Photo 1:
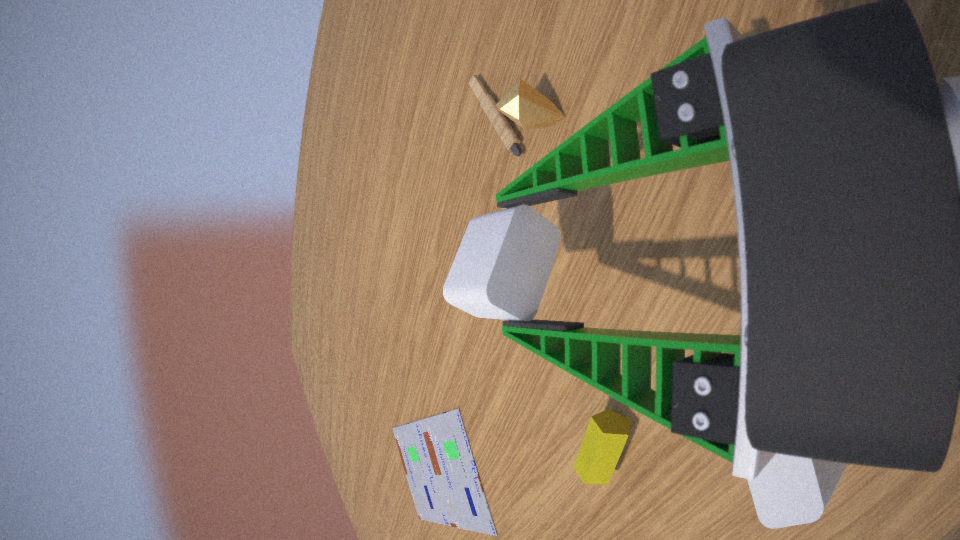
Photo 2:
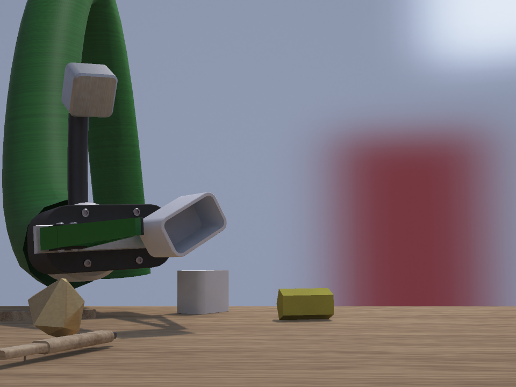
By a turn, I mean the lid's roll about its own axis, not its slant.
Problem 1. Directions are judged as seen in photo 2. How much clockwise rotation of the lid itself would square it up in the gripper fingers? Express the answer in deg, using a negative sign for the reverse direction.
27.5
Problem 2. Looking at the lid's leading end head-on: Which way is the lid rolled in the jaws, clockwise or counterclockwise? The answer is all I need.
Counterclockwise
